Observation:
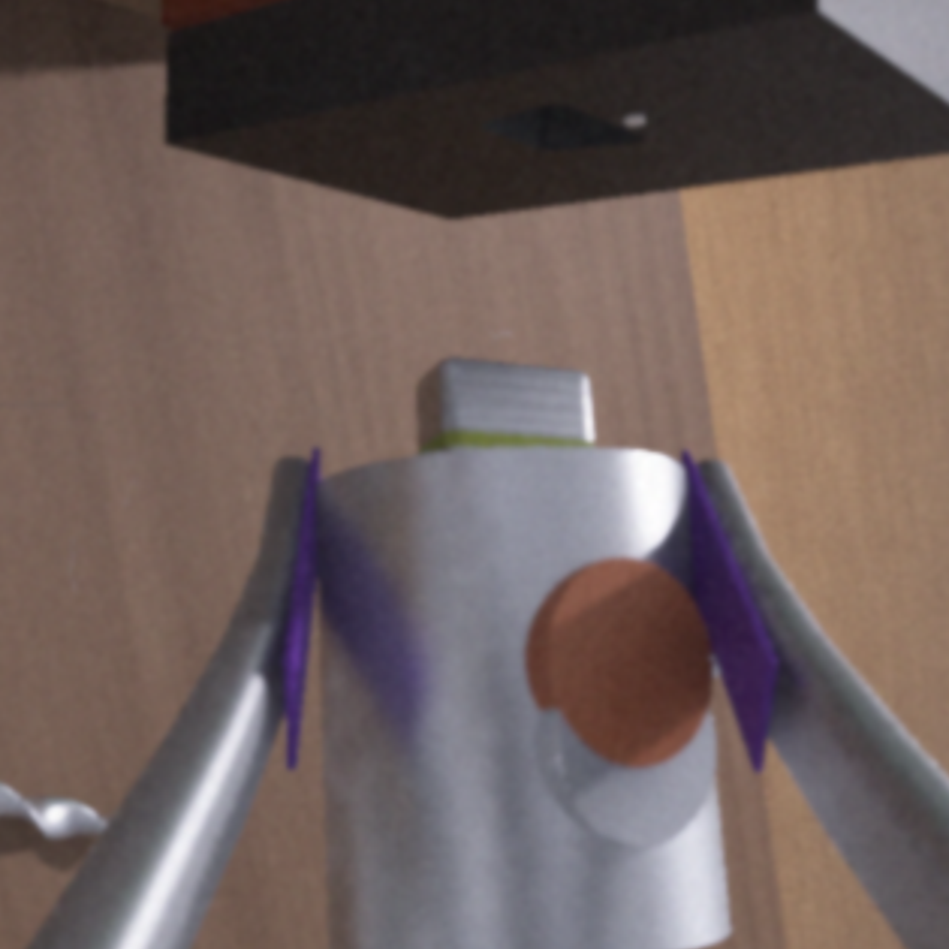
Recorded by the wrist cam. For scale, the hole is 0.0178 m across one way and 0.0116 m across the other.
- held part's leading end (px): [492, 376]
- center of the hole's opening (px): [559, 130]
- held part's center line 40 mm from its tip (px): [522, 832]
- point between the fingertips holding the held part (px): [499, 493]
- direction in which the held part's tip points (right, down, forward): [-0.05, -0.96, 0.27]
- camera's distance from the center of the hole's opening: 14.4 cm
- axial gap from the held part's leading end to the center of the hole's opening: 25.6 mm
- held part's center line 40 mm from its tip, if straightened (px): [488, 821]
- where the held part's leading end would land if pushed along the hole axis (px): [494, 104]
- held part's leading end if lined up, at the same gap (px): [558, 385]
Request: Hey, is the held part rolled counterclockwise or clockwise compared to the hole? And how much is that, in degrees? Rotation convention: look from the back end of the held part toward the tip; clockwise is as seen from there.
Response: counterclockwise, 22°
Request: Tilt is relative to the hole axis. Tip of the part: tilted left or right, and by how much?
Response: Left by 4°
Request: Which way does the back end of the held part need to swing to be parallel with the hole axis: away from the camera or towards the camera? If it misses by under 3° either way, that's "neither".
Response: away
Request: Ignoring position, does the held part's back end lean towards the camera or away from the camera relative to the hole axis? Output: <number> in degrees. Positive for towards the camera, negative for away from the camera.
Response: 10
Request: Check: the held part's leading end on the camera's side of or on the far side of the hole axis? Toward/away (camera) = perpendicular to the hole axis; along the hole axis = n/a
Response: camera's side
